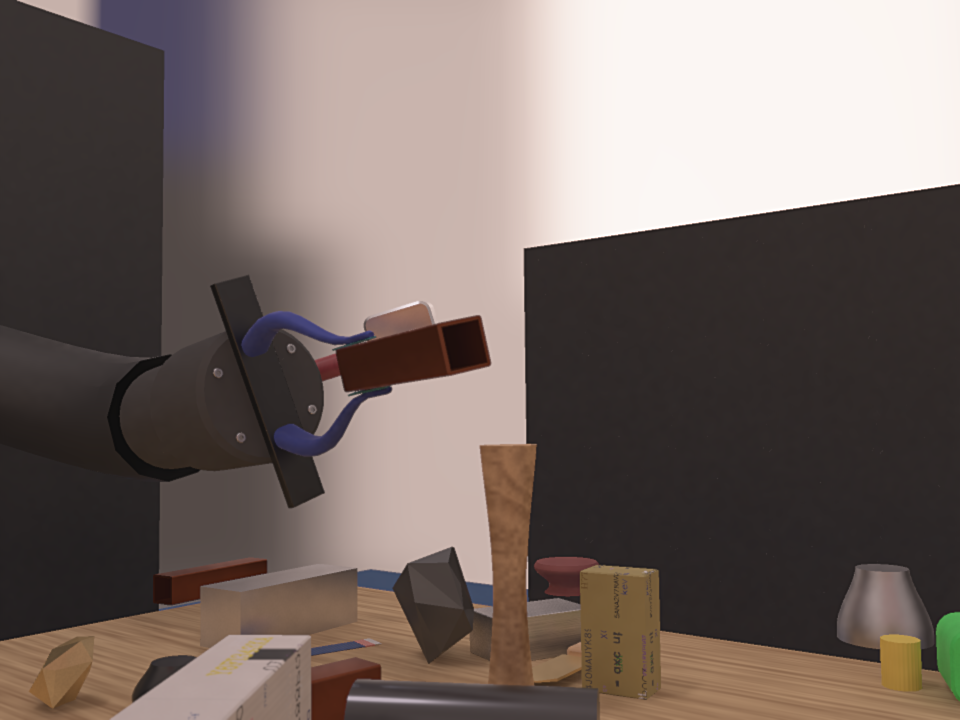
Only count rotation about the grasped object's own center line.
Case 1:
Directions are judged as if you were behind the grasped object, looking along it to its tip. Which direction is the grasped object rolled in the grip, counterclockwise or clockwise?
counterclockwise
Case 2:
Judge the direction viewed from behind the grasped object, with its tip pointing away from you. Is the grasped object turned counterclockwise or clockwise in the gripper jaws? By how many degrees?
counterclockwise, 7 degrees
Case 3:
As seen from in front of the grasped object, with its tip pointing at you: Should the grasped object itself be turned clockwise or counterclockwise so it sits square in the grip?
counterclockwise
